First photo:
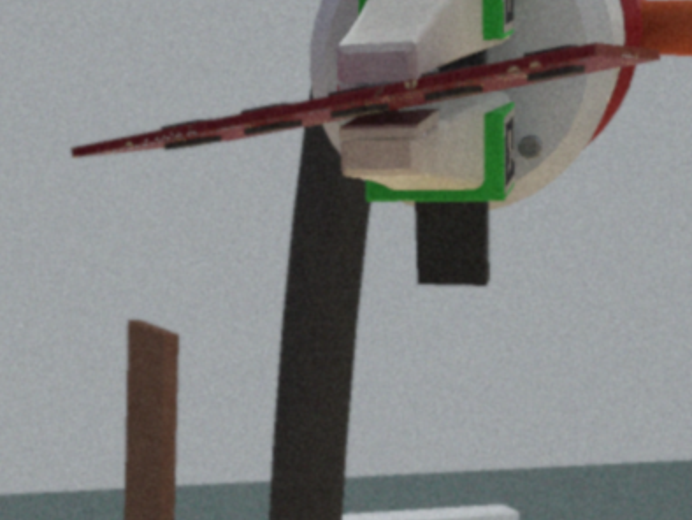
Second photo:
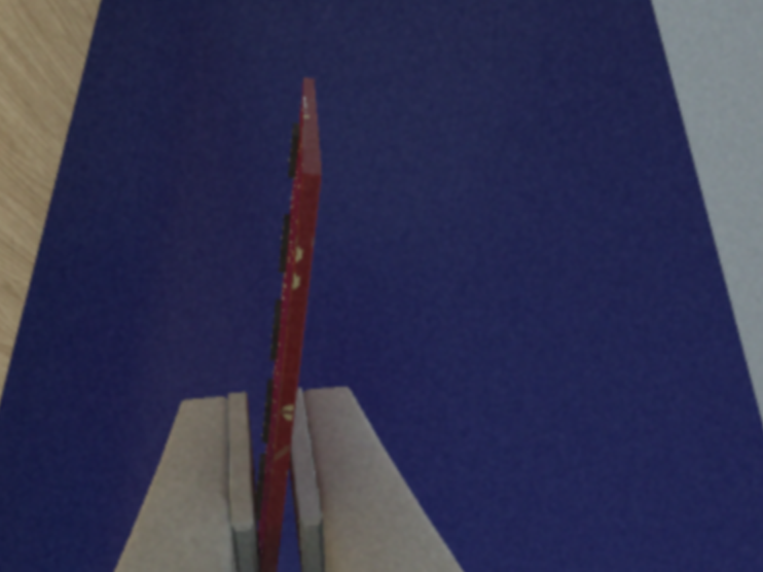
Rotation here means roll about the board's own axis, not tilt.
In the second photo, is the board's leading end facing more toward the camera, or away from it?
Away
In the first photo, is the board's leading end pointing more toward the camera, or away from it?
Toward
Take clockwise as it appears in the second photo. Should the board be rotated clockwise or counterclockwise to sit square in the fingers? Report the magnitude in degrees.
Counterclockwise, 9°
